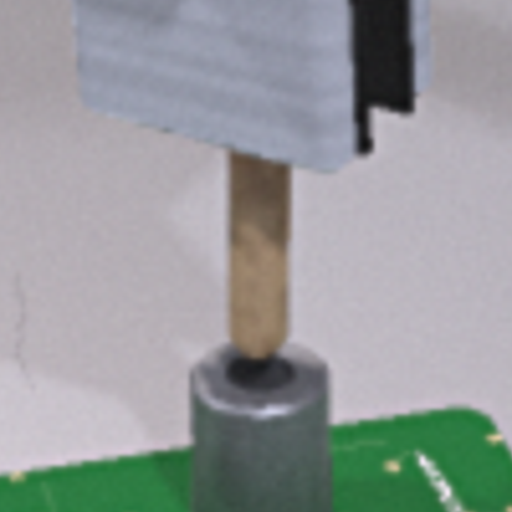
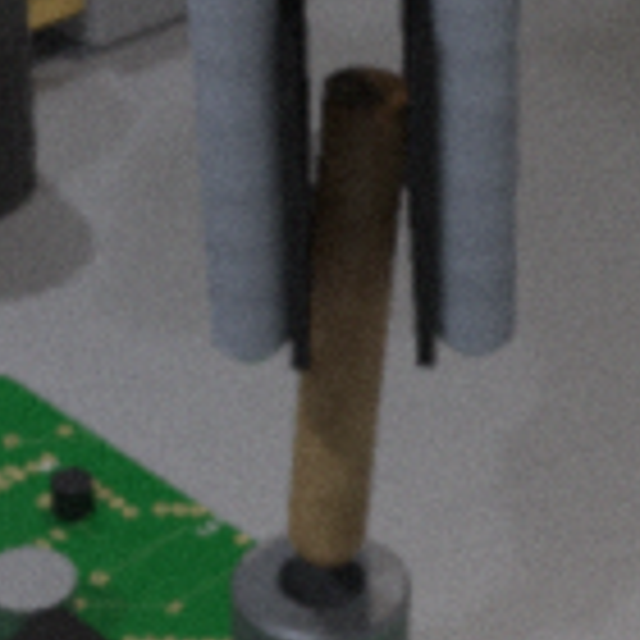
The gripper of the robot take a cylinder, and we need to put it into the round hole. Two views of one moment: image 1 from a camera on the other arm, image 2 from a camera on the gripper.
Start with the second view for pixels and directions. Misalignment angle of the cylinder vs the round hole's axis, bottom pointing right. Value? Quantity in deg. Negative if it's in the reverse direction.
-3
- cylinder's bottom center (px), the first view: [258, 353]
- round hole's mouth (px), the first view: [259, 372]
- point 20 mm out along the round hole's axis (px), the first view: [254, 125]
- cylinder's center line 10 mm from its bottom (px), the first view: [258, 229]
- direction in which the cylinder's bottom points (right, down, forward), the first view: [0.03, 0.91, 0.41]
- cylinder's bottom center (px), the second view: [324, 556]
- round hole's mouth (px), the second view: [321, 579]
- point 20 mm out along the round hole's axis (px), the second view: [332, 279]
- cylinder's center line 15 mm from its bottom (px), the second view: [344, 334]
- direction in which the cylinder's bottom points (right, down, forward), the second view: [-0.06, 0.84, 0.54]
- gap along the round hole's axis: 1.5 mm
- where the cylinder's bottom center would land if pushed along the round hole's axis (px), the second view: [323, 577]
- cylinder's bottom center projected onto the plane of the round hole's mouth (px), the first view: [258, 371]
